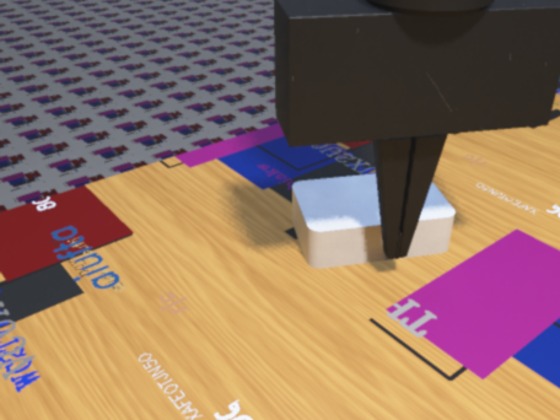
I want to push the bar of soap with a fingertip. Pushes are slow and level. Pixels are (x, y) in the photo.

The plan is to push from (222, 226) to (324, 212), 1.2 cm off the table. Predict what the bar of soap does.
It slides, and turns clockwise by about 5° (seen from above).
